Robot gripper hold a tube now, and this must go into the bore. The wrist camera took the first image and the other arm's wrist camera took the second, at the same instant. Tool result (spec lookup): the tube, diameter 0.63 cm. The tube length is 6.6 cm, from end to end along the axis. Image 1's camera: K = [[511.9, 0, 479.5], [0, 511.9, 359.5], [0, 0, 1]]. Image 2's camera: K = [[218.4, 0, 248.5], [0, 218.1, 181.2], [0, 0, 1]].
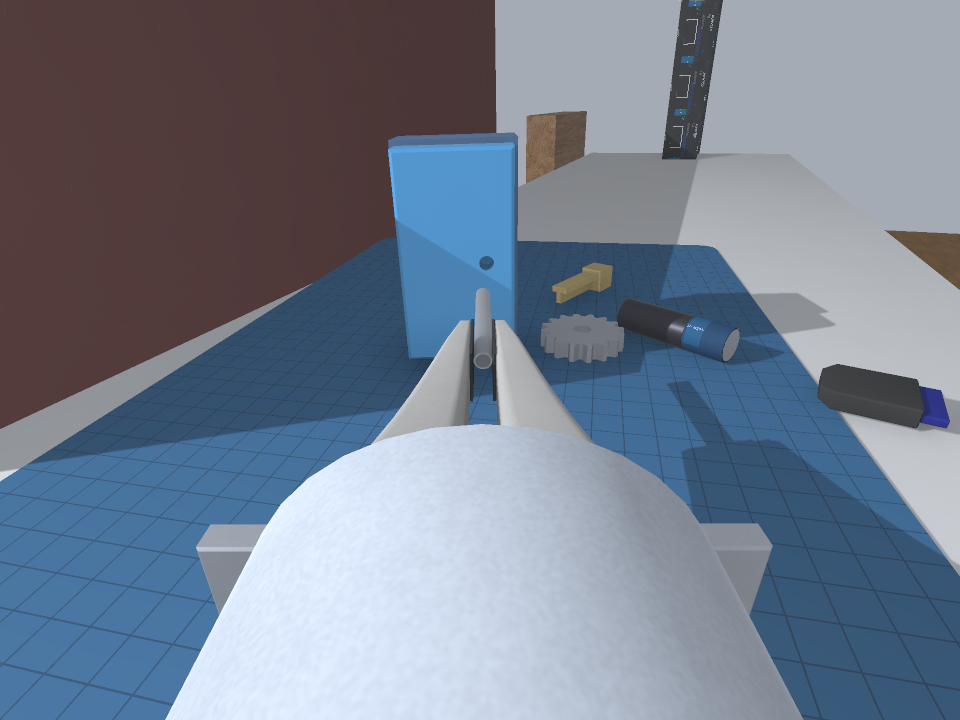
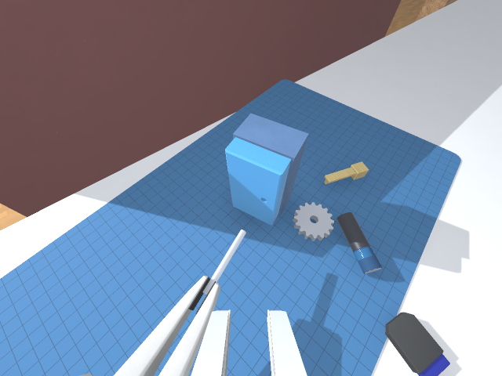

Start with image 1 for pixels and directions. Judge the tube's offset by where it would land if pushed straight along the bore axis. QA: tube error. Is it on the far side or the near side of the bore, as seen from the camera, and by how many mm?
Far side, 2 mm
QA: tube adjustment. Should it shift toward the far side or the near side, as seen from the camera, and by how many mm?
Near side, 2 mm
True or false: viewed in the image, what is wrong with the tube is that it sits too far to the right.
False
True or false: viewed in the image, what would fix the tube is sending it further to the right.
True
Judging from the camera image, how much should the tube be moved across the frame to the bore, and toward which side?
2 mm toward the right
